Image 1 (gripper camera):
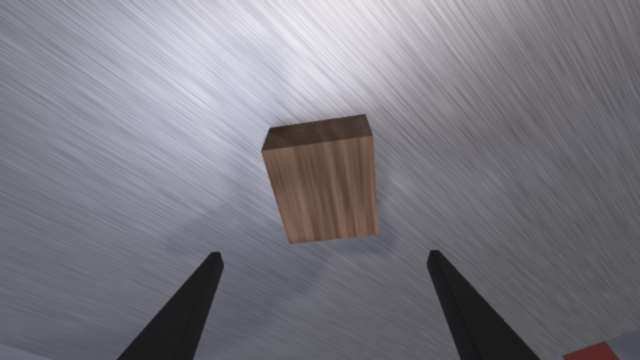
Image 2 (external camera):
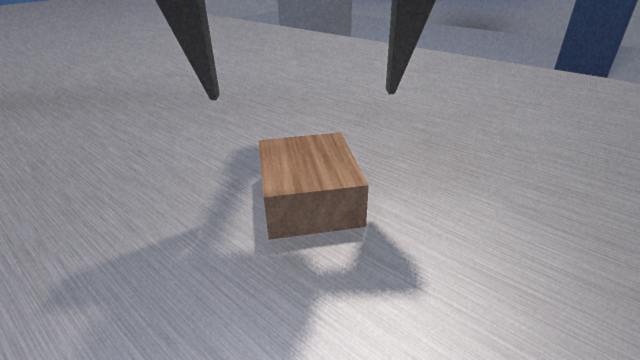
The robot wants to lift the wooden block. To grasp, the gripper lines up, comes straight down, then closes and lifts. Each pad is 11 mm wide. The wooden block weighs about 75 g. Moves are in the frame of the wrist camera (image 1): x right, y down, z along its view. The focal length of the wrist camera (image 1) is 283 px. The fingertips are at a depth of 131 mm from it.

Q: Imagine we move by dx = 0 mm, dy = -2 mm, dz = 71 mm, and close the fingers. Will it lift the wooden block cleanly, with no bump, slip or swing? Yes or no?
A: No

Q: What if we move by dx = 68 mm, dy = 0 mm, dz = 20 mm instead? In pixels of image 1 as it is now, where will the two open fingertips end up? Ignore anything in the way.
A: (363, 248) and (543, 246)

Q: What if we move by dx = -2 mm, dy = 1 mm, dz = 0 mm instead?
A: (216, 260) and (422, 258)

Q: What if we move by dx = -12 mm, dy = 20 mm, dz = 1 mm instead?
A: (197, 301) and (401, 300)
